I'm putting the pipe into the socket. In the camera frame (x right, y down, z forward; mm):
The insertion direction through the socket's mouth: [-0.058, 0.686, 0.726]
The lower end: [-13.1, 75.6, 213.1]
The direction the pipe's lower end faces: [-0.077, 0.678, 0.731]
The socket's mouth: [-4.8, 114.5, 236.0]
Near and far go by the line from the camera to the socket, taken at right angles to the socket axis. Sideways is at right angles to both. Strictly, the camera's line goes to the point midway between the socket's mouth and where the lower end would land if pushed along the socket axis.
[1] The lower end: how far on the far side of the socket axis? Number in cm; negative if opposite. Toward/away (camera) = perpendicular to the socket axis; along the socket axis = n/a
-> 1.20
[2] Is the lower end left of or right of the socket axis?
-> Left
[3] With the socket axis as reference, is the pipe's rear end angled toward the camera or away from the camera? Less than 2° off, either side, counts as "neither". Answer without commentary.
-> neither
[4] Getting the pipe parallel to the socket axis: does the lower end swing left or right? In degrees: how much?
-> Right, 1°
